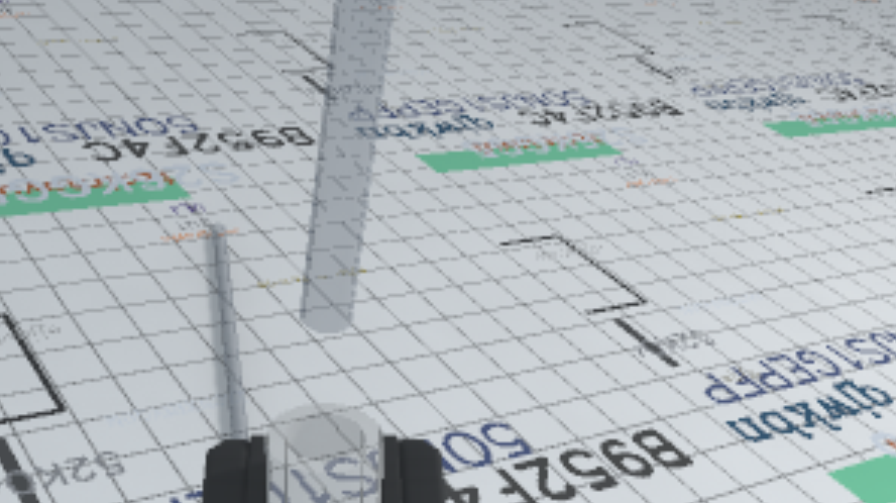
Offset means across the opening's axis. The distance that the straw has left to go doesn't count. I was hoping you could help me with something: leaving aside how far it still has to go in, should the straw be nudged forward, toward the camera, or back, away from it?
forward
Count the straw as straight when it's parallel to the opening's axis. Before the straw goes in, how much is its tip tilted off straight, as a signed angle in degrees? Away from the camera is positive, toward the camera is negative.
+4.8°
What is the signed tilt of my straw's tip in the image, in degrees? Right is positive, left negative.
-5.7°
